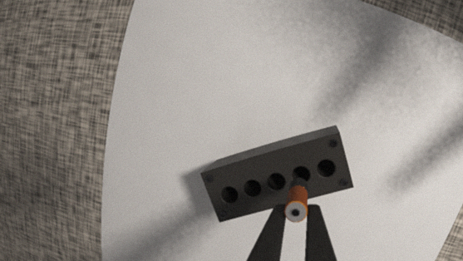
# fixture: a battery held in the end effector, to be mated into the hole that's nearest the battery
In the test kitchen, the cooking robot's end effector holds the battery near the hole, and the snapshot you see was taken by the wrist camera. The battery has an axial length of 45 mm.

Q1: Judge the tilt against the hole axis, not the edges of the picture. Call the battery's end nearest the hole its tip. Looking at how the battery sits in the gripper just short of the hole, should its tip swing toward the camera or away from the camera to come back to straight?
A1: Its tip should swing 2° toward the camera.
